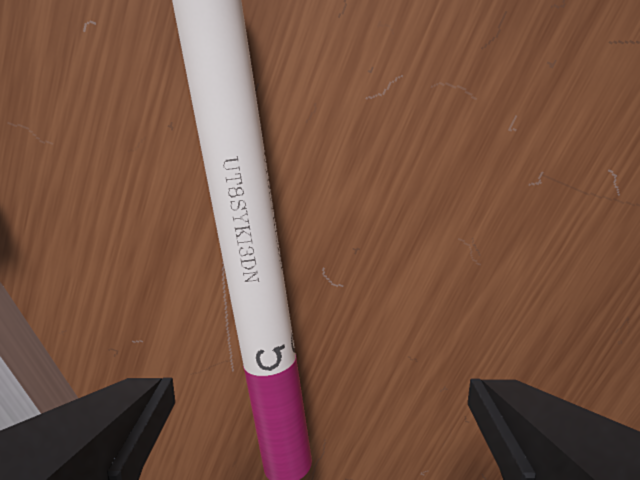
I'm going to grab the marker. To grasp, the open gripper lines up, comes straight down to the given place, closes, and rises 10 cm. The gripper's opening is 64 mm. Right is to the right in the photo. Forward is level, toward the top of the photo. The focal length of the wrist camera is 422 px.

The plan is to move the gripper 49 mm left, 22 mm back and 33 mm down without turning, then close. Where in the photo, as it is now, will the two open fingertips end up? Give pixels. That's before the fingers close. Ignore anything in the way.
(60, 381) and (266, 382)

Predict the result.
A finger hits the marker on the way in.

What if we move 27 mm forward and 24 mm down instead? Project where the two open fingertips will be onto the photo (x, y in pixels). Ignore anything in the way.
(195, 237) and (447, 237)

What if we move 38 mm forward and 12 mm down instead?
(175, 207) and (467, 207)

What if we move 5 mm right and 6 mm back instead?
(199, 413) and (486, 414)

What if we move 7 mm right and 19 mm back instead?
(215, 460) and (491, 461)
